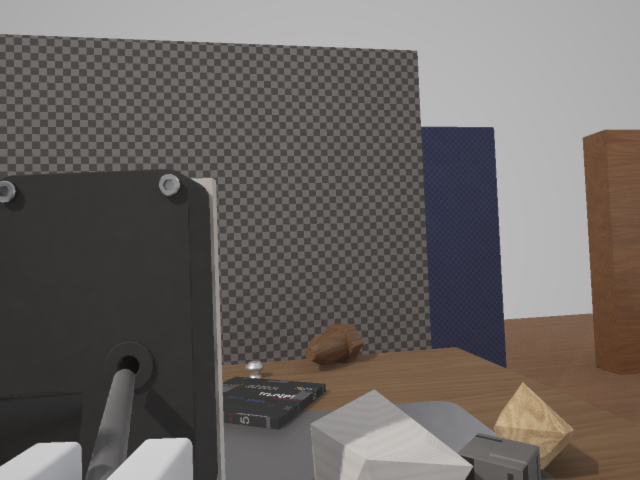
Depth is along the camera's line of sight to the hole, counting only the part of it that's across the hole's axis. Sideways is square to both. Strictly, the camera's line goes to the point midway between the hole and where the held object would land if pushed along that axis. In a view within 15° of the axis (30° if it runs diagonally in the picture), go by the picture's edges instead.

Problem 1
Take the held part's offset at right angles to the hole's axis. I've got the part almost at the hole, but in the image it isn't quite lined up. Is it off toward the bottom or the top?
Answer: bottom

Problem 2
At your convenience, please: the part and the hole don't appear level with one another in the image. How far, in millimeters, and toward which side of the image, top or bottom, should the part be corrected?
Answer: Toward the top, 2.6 mm

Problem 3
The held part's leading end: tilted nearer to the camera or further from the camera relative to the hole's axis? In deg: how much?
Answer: further, 18°

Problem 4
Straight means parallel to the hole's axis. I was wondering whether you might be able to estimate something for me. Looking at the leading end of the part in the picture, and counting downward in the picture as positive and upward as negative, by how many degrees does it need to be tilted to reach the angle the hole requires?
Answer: +11°

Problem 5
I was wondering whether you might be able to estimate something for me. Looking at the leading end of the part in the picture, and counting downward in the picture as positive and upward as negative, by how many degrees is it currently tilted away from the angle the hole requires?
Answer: -11°
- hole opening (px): (128, 366)
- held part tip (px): (124, 379)
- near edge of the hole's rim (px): (137, 361)
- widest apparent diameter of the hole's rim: 21 px
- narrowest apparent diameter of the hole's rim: 20 px
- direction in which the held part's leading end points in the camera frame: [-0.35, 0.02, 0.93]
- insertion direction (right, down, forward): [0.01, 0.03, 1.00]
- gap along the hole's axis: 3.5 mm
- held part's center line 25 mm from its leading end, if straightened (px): (79, 407)
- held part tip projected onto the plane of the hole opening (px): (129, 376)
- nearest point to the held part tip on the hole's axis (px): (123, 369)
